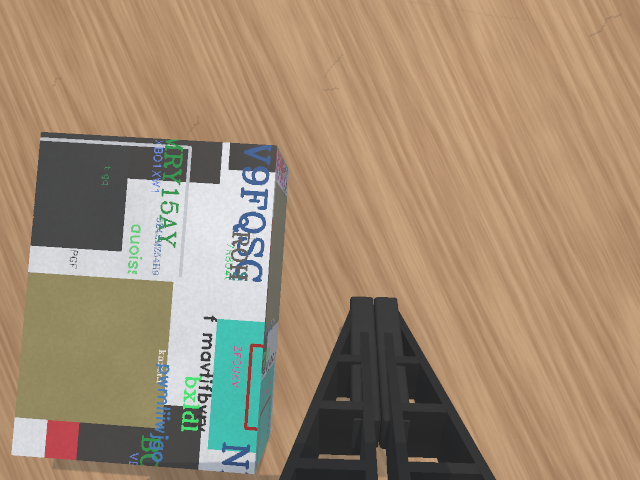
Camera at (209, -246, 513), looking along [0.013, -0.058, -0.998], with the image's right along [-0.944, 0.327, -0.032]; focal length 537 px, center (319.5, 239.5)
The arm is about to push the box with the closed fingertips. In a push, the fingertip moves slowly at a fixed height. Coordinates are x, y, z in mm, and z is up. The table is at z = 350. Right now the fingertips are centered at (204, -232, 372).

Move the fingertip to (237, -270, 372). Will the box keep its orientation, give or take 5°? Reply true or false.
false

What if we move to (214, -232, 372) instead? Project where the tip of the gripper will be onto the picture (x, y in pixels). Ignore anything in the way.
(334, 324)

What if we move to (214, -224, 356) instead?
(345, 344)
